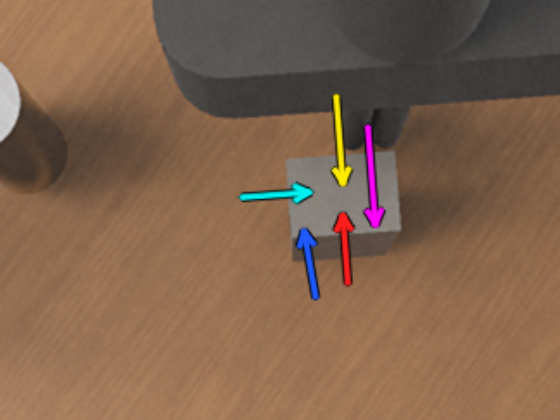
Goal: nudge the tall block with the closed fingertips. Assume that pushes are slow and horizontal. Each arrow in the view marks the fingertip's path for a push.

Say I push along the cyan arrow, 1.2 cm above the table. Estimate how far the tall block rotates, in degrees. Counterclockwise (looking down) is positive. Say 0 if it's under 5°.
-26

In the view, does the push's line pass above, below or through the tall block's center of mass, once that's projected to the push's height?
Above it

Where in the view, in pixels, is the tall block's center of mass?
[339, 211]

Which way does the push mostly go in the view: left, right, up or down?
right
